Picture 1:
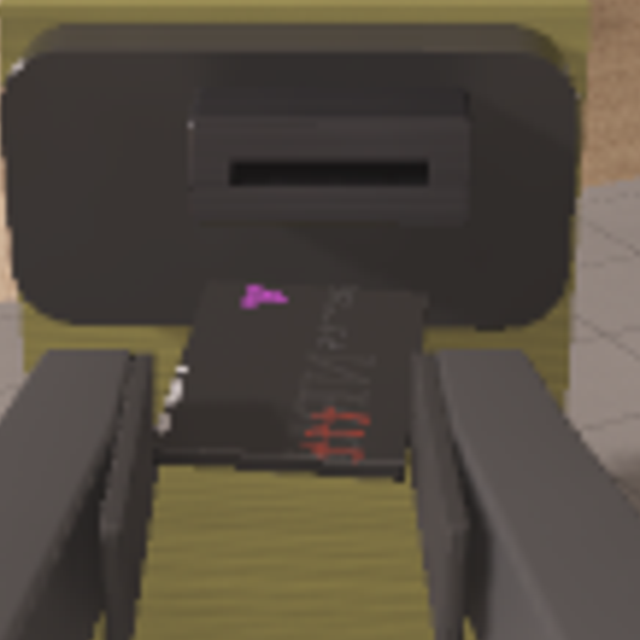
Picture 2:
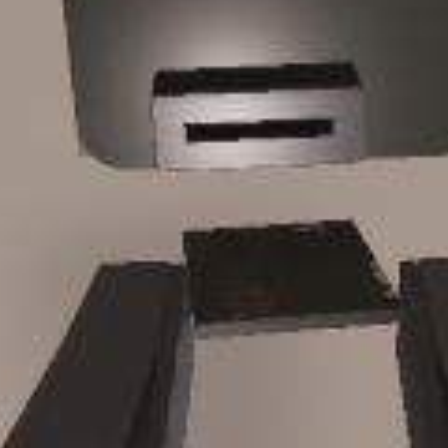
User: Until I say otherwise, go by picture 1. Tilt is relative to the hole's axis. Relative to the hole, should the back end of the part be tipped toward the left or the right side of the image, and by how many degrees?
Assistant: Toward the right side, 4 degrees

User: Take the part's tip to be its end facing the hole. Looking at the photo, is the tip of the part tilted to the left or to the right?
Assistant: To the right.

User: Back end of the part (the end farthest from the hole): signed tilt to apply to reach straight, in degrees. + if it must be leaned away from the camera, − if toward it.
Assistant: -7°

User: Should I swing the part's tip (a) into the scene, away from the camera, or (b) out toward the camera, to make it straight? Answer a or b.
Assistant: a

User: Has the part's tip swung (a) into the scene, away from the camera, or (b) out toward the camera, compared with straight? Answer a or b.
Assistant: b
